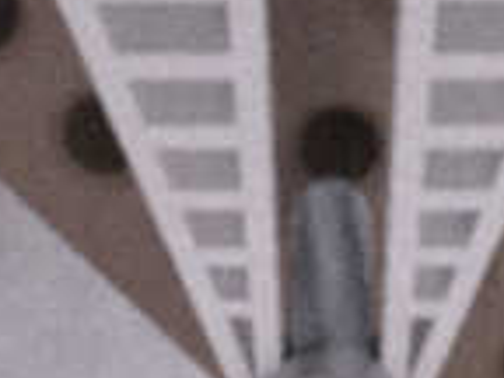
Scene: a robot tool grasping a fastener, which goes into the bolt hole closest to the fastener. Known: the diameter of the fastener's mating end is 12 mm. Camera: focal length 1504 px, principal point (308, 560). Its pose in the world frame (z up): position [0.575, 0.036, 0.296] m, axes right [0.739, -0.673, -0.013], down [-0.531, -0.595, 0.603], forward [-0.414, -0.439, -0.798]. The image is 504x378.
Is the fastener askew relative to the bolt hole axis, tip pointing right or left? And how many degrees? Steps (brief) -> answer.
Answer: Tip at (331, 213)
30 mm back along its center line: (331, 305)
If it were straight, that would be at (330, 303)
The difference has a component of 0.1 px right
At about 7.14 px/mm, that's 0.1 / 7.14 = 0.0 mm
Its rear end leans asin(0.0 / 30) = 0° that way
Answer: 0°
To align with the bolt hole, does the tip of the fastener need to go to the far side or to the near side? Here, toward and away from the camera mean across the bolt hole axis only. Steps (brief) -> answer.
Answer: Tip at (331, 213), bolt hole at (339, 151)
Gap along the axis ≈ 11.7 mm
Pushed straight in, it lands at (331, 183)
Its miss has a component of 31.8 px to the far side
Scale that way ≈ 5.93 px/mm
Offset = 31.8 / 5.93 = 5.4 mm
Answer: Near side
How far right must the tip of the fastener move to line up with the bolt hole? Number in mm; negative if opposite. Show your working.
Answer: Tip at (331, 213), bolt hole at (339, 151)
Gap along the axis ≈ 11.7 mm
Pushed straight in, it lands at (331, 183)
Its miss has a component of 8.0 px left
Scale that way ≈ 6.21 px/mm
Offset = 8.0 / 6.21 = 1.3 mm
Answer: 1.3
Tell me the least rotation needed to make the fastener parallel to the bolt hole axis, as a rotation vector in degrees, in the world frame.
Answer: [0, 0, 0]
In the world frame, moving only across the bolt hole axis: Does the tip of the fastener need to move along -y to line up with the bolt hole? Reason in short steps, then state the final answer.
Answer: Move right ≈ 1.3 mm, along [0.75, -0.66, 0.00]
Move to the far side ≈ -5.4 mm, along [-0.66, -0.75, 0.00]
y: 1.3 × -0.66 + -5.4 × -0.75 = 3.2 mm
Answer: No
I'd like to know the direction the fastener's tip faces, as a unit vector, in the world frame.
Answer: [0.01, 0.01, -1.00]
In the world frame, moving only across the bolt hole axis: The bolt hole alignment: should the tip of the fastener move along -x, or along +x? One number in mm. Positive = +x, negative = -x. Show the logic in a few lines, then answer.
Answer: Move right ≈ 1.3 mm, along [0.75, -0.66, 0.00]
Move to the far side ≈ -5.4 mm, along [-0.66, -0.75, 0.00]
x: 1.3 × 0.75 + -5.4 × -0.66 = 4.5 mm
Answer: 4.5
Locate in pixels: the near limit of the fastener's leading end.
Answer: (330, 179)
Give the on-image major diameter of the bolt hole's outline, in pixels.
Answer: 84 px
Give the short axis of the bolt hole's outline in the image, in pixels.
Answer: 81 px
